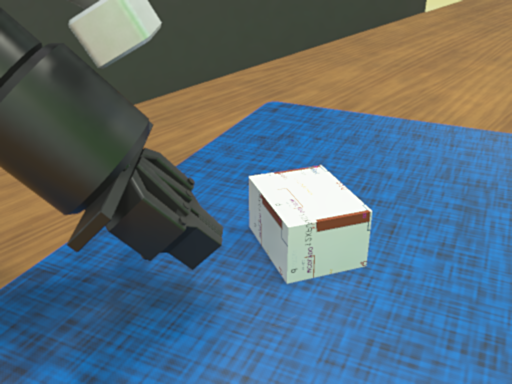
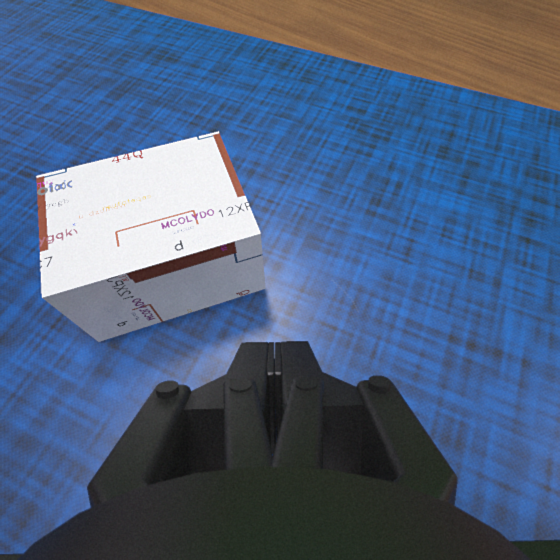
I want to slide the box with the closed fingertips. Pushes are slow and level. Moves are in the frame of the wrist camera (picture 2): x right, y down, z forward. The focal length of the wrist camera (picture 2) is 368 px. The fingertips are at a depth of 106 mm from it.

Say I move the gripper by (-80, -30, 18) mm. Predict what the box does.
It slides, and turns clockwise by about 30° (seen from above).

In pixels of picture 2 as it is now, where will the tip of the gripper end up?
(39, 276)

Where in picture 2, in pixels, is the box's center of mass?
(159, 236)

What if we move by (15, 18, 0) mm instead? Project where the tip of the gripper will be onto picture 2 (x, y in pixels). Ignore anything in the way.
(327, 441)

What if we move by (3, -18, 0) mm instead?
(285, 317)

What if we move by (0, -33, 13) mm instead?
(276, 265)
